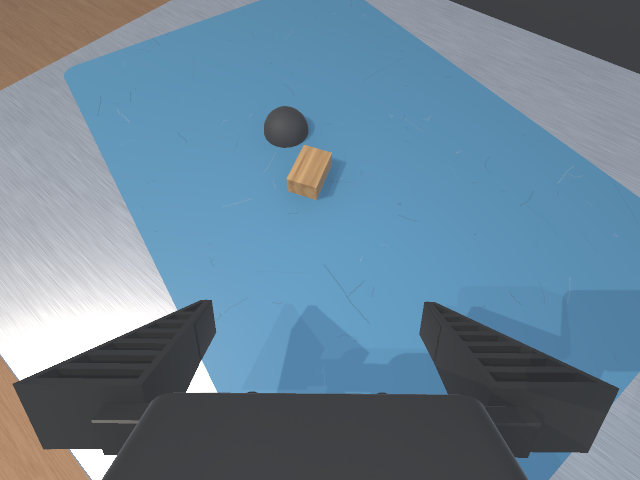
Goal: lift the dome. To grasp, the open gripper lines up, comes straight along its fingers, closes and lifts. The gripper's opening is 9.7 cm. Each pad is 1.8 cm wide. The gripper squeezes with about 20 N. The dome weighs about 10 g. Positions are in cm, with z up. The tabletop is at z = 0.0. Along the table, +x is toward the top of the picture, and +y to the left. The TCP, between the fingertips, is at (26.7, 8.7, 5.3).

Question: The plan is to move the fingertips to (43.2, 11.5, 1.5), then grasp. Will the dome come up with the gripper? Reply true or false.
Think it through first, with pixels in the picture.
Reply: Open fingertips: (227, 123) and (343, 124)
Their height above the table: 1.5 cm
Way in: clear.
The fingers overlap it by 0.4 cm from their tips.
They meet a corner or a slope.
That's too steep for friction to hold.
Answer: false

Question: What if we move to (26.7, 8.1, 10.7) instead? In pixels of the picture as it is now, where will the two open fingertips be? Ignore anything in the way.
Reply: (172, 283) and (503, 286)

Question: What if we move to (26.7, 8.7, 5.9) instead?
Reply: (210, 314) and (425, 316)
